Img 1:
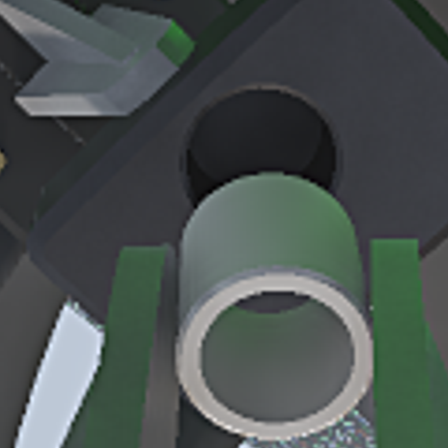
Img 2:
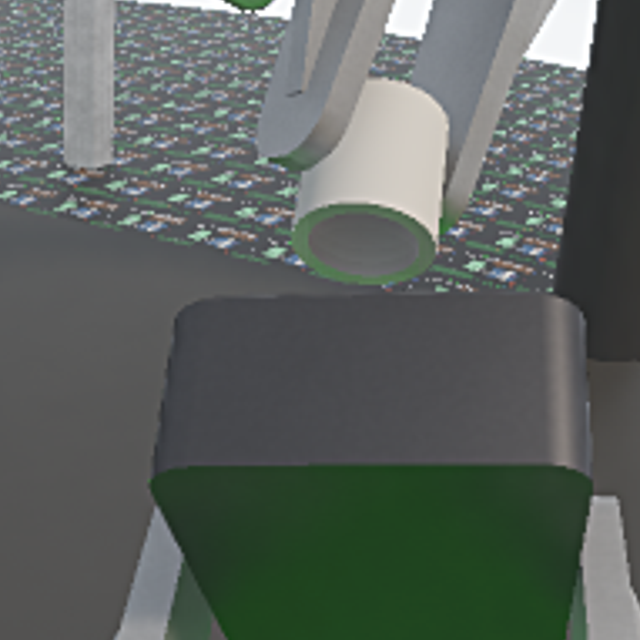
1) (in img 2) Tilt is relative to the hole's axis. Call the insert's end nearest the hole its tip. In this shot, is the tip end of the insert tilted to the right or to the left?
It's tilted to the left.
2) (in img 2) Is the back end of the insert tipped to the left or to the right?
right
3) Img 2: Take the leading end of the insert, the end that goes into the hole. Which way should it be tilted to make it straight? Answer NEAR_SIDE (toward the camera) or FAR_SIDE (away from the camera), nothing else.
NEAR_SIDE
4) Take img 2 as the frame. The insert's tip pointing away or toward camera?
away
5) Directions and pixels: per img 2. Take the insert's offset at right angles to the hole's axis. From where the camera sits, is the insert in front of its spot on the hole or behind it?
in front
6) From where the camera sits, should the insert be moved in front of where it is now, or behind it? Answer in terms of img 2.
behind
